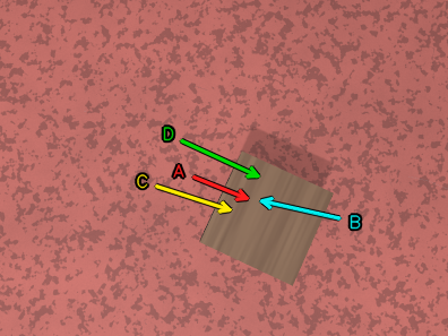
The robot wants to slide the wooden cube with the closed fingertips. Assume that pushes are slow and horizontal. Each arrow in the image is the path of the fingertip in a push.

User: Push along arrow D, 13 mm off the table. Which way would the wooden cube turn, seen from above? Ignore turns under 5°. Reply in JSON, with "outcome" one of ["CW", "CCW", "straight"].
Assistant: {"outcome": "CW"}
